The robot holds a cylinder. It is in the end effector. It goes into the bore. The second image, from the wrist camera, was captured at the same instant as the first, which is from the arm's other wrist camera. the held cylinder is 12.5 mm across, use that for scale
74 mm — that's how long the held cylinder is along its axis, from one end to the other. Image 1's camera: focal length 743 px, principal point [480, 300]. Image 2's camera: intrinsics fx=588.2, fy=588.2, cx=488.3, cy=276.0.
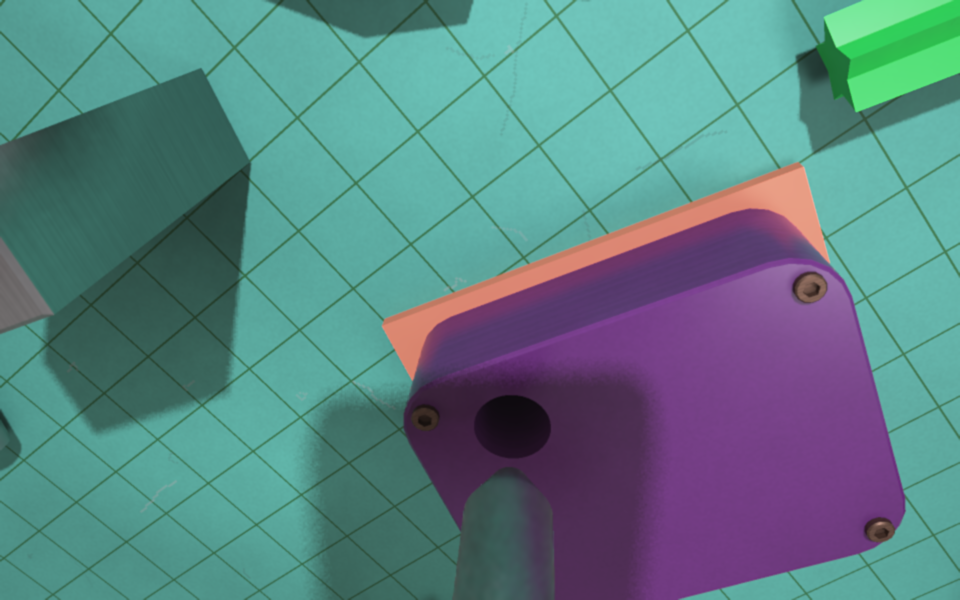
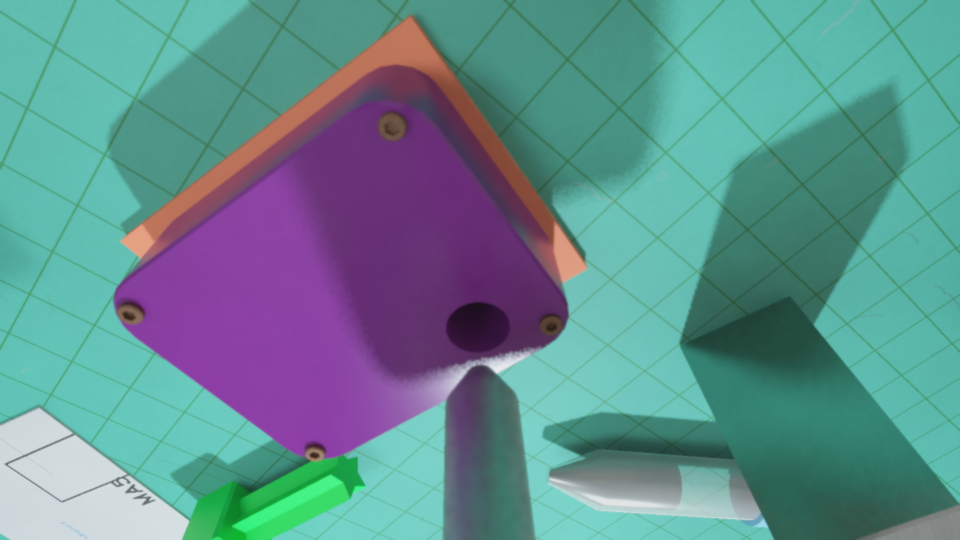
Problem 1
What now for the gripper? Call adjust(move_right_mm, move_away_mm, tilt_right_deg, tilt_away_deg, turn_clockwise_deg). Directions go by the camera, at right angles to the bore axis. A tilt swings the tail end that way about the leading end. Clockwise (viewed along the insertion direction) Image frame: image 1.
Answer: adjust(0.0, 0.0, 0, 0, 0)
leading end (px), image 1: [509, 480]
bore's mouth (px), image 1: [512, 427]
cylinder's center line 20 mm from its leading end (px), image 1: [504, 585]
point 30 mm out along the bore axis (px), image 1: [505, 564]
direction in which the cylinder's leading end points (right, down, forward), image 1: [0.07, -0.44, 0.90]
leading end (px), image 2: [480, 375]
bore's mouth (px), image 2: [478, 328]
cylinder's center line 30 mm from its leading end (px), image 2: [488, 526]
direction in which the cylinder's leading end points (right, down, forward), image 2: [-0.05, -0.55, 0.83]
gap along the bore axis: 13 mm
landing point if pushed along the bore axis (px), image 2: [477, 328]
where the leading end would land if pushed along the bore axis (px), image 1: [512, 427]
